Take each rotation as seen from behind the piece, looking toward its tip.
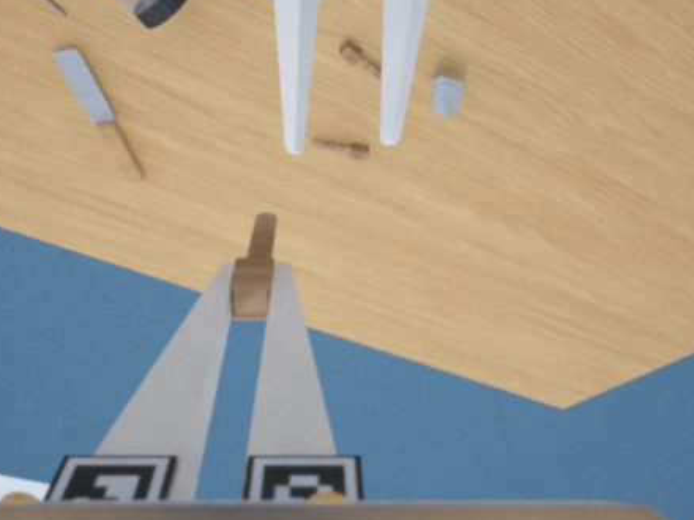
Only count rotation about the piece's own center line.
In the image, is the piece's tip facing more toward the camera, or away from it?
Away
